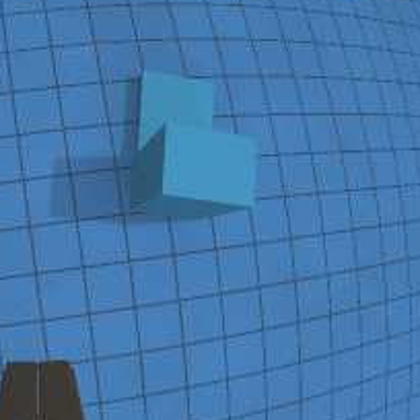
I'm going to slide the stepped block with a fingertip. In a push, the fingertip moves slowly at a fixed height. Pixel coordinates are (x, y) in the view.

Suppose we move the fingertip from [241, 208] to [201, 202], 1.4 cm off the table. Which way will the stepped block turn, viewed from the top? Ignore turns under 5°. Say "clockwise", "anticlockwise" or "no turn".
clockwise
